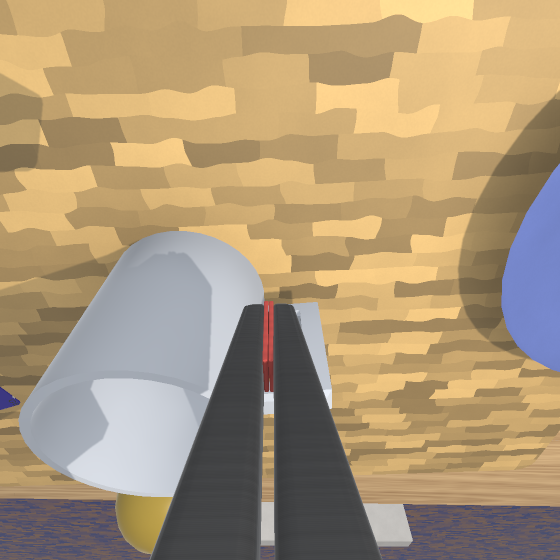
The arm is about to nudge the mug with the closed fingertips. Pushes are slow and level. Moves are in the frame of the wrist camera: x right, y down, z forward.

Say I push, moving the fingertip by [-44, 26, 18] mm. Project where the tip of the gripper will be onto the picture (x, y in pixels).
[138, 389]

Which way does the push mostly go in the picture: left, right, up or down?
left

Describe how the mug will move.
It slides, and turns counterclockwise by about 25° (seen from above).

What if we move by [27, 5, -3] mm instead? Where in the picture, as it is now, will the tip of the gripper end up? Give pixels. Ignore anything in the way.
[367, 336]

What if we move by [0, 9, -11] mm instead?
[267, 358]
